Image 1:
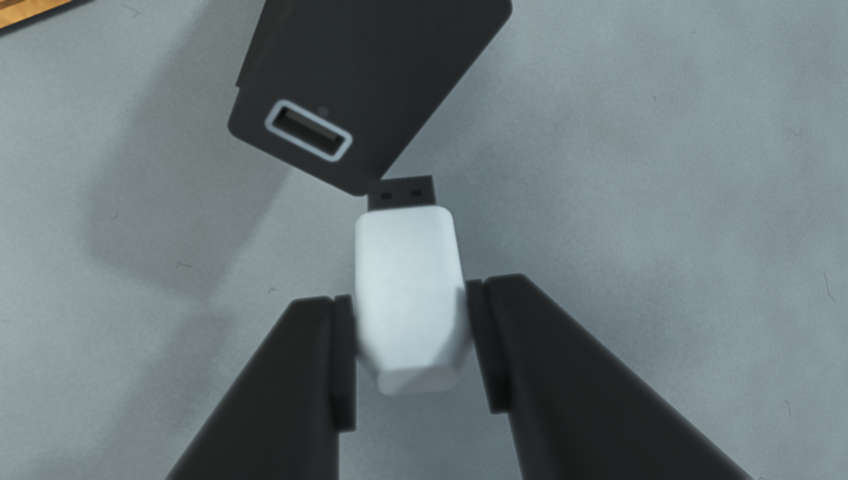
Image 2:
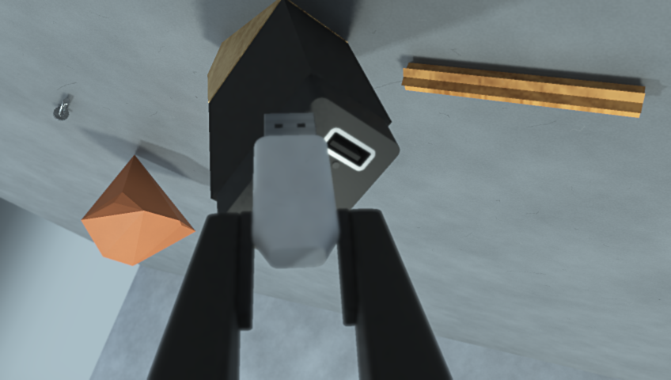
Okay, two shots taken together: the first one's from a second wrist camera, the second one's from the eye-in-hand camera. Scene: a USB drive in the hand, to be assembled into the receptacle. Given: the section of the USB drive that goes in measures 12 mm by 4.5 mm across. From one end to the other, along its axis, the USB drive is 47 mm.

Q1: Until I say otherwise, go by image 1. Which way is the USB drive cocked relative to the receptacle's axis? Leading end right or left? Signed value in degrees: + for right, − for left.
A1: -4
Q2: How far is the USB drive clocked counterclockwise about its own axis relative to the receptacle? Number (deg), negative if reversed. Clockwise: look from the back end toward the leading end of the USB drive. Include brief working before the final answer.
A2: Across its leading end, its midline runs from (368, 190) to (433, 184)
Matched to the receptacle, that would run from (372, 173) to (428, 201)
So it's rolled about 37° counterclockwise
Answer: 37
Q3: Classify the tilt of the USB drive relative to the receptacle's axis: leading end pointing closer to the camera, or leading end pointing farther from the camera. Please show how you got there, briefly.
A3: Leading end at (400, 187)
30 mm back along its center line: (410, 296)
If it were straight, that would be at (394, 310)
The difference has a component of 14.2 px closer to the camera
At about 4.44 px/mm, that's 14.2 / 4.44 = 3.2 mm
Its back end leans asin(3.2 / 30) = 6° that way, so its leading end points farther from the camera
Answer: Farther
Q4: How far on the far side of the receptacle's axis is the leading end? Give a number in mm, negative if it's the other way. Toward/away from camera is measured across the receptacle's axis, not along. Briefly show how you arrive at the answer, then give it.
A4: Image 1: leading end at (400, 187), receptacle at (308, 131)
Image 2: leading end at (289, 120), receptacle at (347, 149)
Let g be the gap along the axis, d the offset away from image 1's camera, and s the offset to the right in image 1
s ≈ 17.6 mm
In image 1 it looks 6.2 mm out along the axis: 0.59 g + 0.8 d - 0.09 s = 6.2
In image 2 it looks -11.8 mm out along the axis: 0.53 g - 0.71 d - 0.46 s = -11.8
Solving: g = 3.0 mm, d = 7.5 mm
Answer: 7.5
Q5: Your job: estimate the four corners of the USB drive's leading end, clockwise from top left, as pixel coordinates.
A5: (366, 180), (432, 174), (434, 194), (369, 200)
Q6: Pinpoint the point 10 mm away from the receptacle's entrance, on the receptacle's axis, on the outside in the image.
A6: (301, 166)
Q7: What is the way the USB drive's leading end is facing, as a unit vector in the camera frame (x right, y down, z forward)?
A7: [-0.07, -0.61, 0.79]
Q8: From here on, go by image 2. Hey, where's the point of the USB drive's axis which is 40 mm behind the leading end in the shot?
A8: (295, 232)
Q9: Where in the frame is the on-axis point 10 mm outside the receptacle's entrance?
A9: (355, 169)
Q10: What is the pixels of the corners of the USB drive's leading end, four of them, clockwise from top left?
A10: (264, 113), (314, 112), (313, 128), (264, 129)
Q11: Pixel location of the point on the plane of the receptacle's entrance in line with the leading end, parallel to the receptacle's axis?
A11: (287, 115)
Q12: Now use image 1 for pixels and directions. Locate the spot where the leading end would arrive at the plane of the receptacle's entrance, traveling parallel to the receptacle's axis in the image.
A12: (401, 177)
